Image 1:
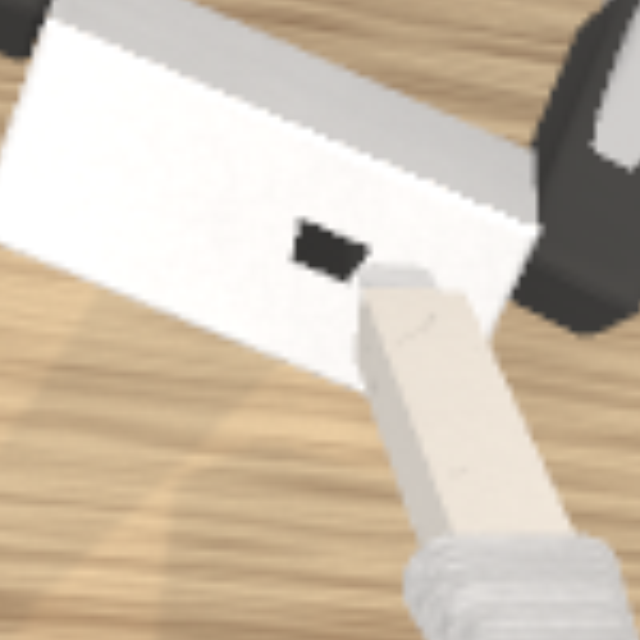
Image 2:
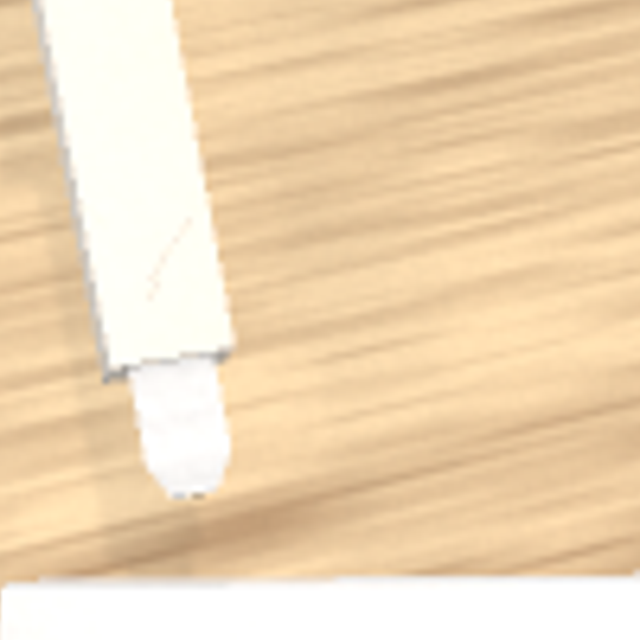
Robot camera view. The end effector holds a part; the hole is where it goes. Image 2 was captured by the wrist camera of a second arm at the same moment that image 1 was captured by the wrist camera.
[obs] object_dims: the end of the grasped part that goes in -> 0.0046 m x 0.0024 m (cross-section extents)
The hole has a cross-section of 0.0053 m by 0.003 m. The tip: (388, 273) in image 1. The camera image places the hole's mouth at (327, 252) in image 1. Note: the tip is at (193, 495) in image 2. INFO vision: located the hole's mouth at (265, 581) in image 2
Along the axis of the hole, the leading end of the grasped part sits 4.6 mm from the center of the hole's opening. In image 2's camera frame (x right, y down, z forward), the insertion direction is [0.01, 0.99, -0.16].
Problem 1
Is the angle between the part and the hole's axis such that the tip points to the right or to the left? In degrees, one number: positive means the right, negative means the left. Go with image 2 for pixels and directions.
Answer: 12
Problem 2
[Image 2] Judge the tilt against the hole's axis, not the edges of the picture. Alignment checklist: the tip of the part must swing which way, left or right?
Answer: left
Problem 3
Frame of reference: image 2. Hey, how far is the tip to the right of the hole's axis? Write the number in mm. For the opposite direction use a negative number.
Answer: -4
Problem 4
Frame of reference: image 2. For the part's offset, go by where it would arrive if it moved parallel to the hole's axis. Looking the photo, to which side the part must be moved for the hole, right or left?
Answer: Right
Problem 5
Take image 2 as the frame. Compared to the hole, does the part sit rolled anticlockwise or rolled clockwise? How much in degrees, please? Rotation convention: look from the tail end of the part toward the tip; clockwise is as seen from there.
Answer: anticlockwise, 17 deg
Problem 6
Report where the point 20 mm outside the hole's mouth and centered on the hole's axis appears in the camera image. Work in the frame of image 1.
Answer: (318, 373)
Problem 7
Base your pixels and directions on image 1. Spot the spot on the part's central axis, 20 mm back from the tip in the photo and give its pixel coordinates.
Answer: (447, 422)
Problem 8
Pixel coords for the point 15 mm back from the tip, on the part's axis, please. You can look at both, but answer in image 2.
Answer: (143, 227)
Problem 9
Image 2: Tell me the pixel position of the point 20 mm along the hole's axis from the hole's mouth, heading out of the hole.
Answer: (272, 220)
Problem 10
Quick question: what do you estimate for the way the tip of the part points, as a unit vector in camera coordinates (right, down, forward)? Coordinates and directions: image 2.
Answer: [0.22, 0.96, -0.15]
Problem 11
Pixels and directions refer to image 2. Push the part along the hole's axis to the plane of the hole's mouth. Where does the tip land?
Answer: (190, 581)
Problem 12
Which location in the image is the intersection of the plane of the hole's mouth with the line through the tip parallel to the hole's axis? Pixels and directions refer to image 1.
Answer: (389, 247)
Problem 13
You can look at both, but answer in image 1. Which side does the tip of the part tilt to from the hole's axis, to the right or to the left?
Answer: left
